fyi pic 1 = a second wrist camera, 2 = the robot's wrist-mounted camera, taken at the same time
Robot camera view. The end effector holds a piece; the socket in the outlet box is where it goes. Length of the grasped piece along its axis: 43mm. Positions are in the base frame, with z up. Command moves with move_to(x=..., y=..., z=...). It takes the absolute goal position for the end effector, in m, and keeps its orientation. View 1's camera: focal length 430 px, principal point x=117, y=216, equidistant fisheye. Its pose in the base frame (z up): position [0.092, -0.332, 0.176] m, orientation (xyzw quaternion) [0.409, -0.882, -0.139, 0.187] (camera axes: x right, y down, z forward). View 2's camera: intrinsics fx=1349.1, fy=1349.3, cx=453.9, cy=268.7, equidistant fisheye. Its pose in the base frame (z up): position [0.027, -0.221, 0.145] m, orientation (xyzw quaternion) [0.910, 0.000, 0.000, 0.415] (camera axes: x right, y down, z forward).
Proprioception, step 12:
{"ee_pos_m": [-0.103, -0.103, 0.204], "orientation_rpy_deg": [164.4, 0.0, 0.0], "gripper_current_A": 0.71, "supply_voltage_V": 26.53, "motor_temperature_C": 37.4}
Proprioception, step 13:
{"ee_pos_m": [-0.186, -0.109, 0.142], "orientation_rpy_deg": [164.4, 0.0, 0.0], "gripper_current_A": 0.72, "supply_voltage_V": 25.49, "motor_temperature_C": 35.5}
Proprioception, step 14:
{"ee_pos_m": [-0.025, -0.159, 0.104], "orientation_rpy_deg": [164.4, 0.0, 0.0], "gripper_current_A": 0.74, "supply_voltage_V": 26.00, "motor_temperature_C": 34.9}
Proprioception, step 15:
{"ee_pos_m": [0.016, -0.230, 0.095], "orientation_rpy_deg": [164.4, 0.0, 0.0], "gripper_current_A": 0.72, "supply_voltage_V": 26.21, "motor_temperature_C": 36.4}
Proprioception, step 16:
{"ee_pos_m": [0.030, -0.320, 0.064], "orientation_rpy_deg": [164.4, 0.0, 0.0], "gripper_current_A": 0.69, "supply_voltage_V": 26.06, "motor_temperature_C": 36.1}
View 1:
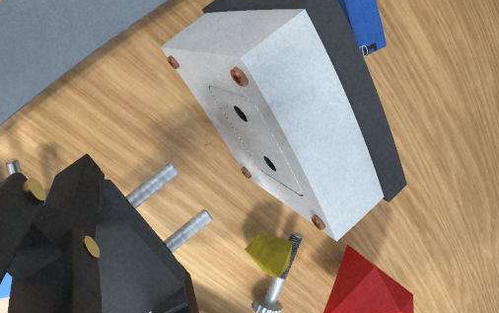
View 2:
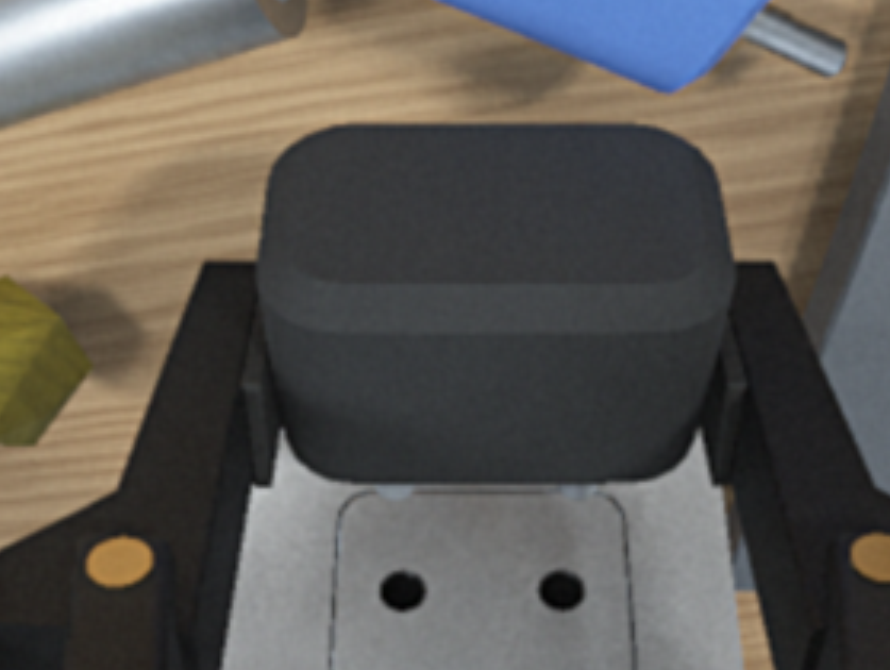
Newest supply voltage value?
26.06 V

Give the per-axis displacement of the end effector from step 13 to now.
[0.216, -0.211, -0.078]

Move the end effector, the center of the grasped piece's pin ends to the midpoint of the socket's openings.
move_to(x=0.030, y=-0.344, z=0.064)

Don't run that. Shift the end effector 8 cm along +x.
move_to(x=0.110, y=-0.320, z=0.064)
